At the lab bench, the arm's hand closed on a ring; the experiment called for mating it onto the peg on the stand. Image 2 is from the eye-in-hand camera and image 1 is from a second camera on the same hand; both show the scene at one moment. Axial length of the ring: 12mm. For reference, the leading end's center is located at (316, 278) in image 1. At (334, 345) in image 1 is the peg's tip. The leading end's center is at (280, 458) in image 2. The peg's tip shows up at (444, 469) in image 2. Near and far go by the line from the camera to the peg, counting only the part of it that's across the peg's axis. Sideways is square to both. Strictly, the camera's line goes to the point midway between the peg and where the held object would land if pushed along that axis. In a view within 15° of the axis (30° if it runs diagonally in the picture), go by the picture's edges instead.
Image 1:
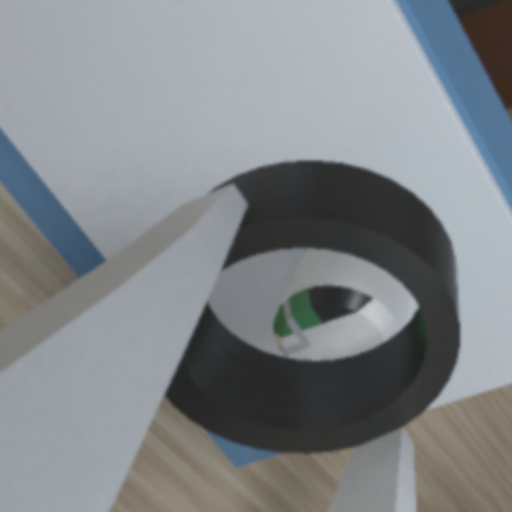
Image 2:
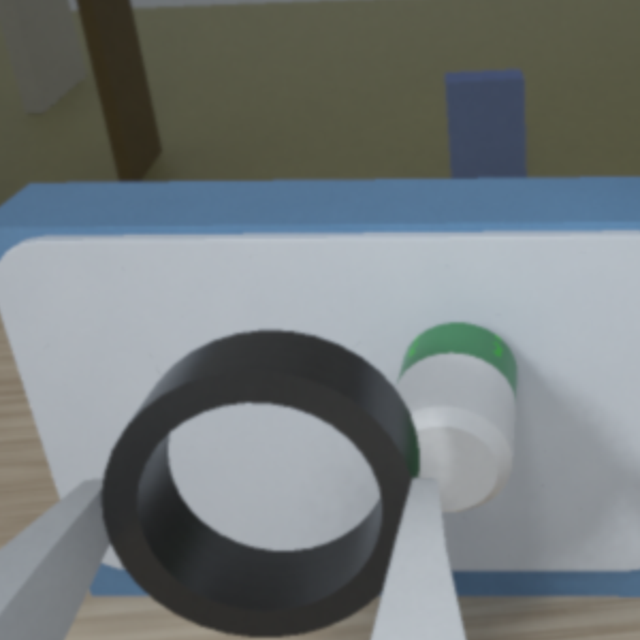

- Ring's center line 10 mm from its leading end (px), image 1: (308, 331)
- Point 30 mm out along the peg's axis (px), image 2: (418, 634)
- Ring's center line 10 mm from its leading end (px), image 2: (264, 500)
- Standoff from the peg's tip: 12.5 mm
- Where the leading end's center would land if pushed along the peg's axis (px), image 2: (302, 401)
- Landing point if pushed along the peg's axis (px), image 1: (340, 222)
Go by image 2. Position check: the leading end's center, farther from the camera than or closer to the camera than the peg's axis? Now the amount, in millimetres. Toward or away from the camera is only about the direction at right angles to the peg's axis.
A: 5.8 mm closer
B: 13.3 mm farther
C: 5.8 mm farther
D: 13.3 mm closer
A
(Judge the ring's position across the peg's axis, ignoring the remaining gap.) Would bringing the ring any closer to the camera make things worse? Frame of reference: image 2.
Yes
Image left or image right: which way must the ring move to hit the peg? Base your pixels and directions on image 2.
Image right
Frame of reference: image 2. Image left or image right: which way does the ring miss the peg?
Image left
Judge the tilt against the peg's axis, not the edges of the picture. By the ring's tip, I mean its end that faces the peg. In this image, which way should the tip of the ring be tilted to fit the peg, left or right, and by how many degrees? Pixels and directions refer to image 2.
Right, 2 degrees
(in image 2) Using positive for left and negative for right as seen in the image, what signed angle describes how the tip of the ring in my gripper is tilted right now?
2°
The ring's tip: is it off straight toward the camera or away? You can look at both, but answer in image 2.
Away, by 10°.
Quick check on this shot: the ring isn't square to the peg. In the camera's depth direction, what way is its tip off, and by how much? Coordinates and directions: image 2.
Away from the camera, 10°
